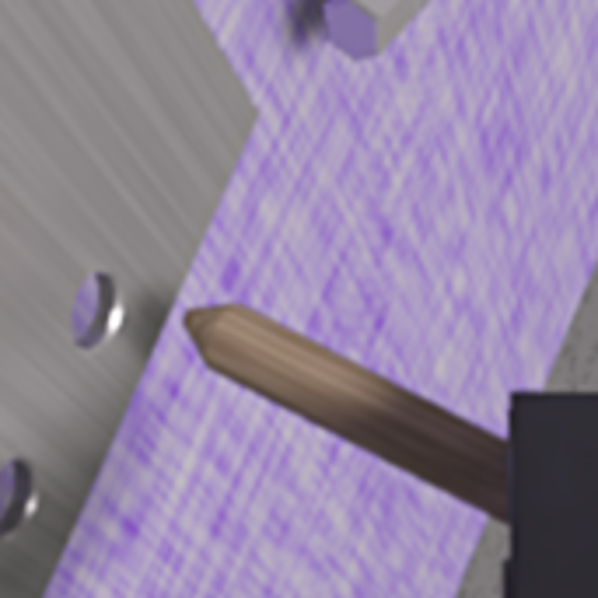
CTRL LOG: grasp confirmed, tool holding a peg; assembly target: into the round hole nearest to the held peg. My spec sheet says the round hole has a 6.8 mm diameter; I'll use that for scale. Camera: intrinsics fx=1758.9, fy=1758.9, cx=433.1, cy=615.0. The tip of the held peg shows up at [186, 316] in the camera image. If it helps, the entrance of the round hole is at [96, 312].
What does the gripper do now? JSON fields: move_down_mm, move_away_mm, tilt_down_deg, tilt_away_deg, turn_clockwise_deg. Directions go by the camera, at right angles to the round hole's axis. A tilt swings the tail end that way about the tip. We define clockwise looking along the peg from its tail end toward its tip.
{"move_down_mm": 1.8, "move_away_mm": -2.7, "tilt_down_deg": -10, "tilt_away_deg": -8, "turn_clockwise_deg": 0}
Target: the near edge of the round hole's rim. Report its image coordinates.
[76, 306]
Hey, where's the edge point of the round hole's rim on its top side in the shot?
[107, 273]
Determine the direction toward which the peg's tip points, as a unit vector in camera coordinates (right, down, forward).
[-0.87, -0.47, 0.15]
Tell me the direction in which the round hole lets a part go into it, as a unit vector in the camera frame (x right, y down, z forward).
[-0.90, -0.31, 0.31]
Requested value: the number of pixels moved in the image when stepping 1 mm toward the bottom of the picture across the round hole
11.7
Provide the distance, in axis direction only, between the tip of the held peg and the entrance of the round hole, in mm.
6.9
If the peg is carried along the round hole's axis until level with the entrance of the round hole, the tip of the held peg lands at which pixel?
[118, 296]
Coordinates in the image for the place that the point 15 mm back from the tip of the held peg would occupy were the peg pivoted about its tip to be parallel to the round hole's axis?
[340, 361]
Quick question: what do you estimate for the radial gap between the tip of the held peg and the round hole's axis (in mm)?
3.3
